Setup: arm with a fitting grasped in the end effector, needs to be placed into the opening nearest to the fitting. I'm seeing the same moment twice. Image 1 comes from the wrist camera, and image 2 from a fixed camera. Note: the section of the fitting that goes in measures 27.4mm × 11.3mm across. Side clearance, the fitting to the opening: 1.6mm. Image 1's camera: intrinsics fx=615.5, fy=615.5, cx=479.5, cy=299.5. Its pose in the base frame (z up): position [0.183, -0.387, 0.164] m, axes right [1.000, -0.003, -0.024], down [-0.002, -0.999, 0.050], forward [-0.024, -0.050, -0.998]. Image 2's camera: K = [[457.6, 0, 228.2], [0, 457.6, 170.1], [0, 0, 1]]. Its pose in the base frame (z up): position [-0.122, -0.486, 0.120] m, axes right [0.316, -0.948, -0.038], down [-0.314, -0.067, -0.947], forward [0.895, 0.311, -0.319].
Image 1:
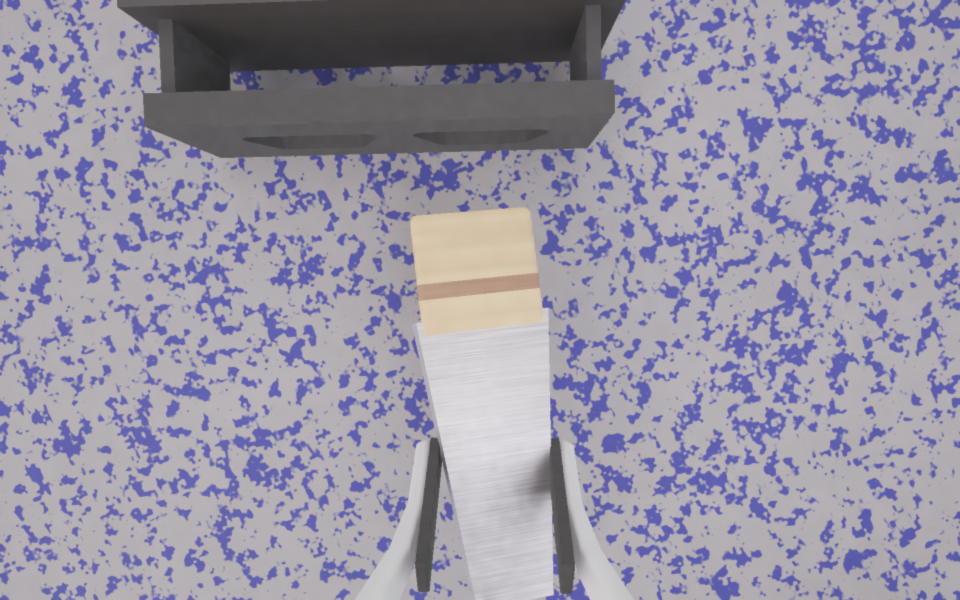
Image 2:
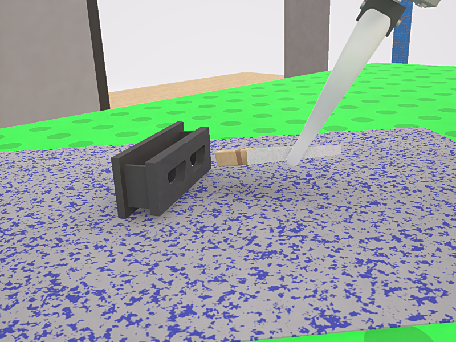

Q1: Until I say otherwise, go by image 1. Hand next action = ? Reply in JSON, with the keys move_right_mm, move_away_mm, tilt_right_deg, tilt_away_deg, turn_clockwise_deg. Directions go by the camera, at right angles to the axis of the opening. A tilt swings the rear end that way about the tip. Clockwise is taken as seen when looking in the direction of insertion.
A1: {"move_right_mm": 3.7, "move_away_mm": 2.6, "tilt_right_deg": -6, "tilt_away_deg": 6, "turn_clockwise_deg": -13}
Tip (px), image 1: (467, 216)
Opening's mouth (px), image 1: (481, 137)
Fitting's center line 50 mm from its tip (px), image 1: (493, 434)
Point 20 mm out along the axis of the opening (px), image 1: (483, 224)
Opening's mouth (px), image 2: (198, 159)
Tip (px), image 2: (219, 158)
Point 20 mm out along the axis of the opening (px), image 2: (223, 160)
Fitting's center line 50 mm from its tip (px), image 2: (288, 153)
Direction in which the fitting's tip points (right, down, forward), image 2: [-0.97, 0.07, 0.23]
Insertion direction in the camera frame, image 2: [-0.95, -0.06, 0.29]
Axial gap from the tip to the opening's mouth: 18.3 mm
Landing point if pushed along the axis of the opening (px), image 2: (196, 157)
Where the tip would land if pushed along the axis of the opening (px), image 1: (465, 135)
